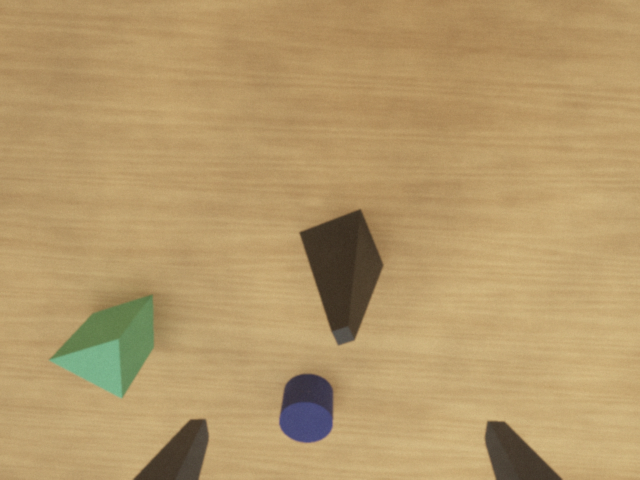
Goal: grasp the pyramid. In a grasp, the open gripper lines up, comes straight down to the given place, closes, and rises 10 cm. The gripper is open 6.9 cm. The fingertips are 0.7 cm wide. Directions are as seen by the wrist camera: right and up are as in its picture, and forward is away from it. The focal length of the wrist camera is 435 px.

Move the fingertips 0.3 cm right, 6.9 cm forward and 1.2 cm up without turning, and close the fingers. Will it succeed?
No

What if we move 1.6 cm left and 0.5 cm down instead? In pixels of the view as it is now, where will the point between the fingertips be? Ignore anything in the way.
[279, 446]

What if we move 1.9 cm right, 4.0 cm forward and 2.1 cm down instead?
[394, 438]

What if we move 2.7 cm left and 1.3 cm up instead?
[237, 374]
